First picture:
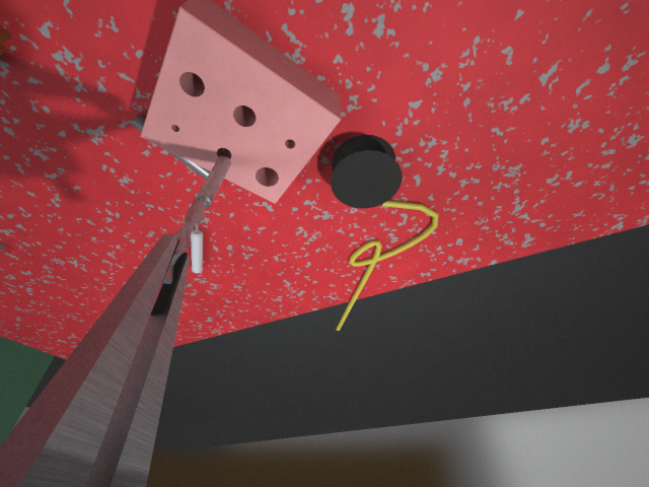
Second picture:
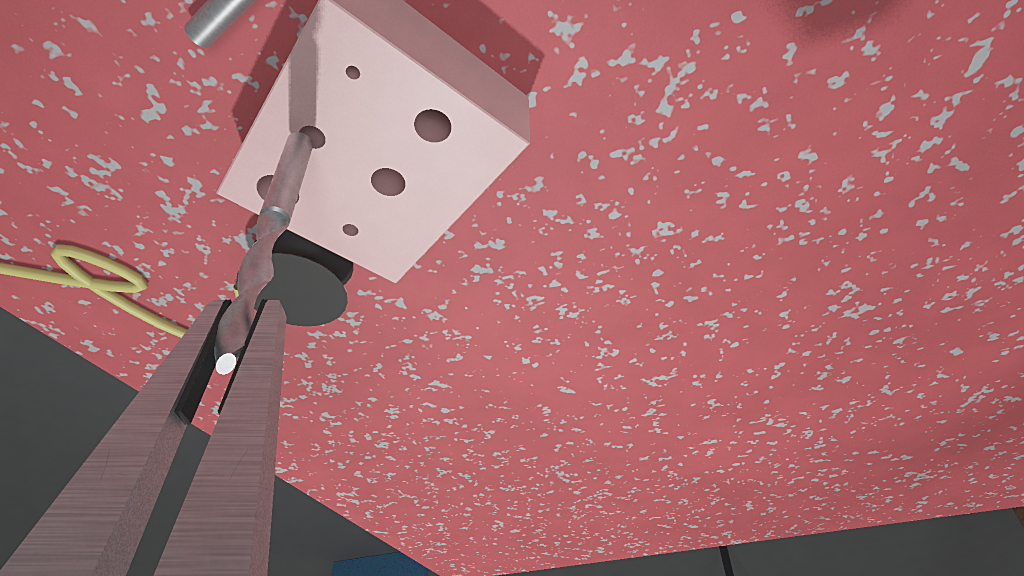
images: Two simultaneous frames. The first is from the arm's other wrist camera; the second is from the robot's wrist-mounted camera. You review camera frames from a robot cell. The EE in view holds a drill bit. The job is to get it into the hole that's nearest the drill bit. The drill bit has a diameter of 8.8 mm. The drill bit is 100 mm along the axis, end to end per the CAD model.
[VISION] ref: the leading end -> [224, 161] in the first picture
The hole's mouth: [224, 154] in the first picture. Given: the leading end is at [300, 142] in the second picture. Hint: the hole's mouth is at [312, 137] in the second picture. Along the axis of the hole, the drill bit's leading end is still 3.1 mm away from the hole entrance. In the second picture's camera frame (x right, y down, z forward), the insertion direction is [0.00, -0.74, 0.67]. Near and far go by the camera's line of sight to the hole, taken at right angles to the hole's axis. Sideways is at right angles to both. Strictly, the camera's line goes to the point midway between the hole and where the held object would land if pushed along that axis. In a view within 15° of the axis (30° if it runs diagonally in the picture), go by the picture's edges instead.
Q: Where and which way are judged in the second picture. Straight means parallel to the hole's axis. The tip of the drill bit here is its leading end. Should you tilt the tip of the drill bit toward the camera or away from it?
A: toward
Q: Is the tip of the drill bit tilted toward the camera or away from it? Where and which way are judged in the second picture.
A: away
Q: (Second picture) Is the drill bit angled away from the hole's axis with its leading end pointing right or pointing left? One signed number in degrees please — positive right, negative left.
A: -3
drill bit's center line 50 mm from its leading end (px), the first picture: [199, 208]
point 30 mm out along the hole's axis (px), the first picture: [213, 182]
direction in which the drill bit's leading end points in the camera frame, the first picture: [0.04, -0.69, 0.73]
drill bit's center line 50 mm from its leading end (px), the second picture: [270, 230]
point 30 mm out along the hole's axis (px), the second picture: [290, 188]
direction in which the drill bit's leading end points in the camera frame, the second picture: [-0.08, -0.71, 0.70]
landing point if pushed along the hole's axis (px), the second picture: [302, 137]
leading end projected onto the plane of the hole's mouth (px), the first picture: [225, 158]
